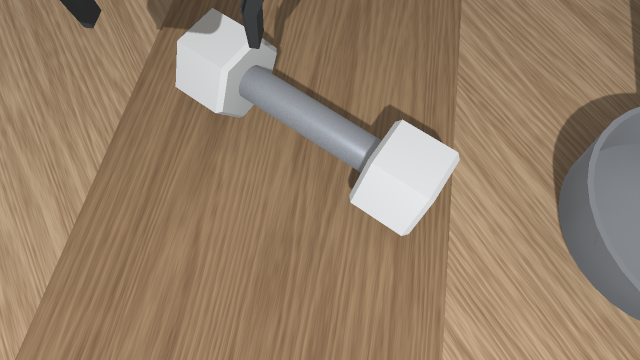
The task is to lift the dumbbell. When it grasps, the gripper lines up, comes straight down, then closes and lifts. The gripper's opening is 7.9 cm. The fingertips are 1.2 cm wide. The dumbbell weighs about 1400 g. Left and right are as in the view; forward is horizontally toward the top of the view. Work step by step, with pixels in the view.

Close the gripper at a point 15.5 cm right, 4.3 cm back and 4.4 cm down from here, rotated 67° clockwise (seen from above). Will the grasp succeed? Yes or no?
Open fingertips: [435, 90] and [488, 210]
Their height above the table: 4.8 cm
Way in: clear.
The fingers overlap it by 0.5 cm from their tips.
They meet a corner or a slope.
That's too steep for friction to hold.
Answer: No
